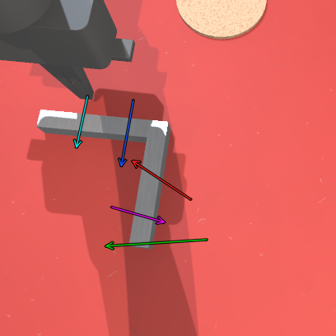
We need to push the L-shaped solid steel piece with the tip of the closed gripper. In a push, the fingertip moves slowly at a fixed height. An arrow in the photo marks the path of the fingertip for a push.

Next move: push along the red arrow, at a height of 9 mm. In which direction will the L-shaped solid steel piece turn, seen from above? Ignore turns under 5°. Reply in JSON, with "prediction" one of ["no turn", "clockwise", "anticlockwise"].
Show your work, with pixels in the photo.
The push goes from (190, 199) to (132, 161).
In the photo, it goes mostly left.
The center of mass is at (124, 156).
The push's line passes through the center of mass.
Pushing left, through the center of mass, slides it with almost no turn.
Answer: {"prediction": "no turn"}
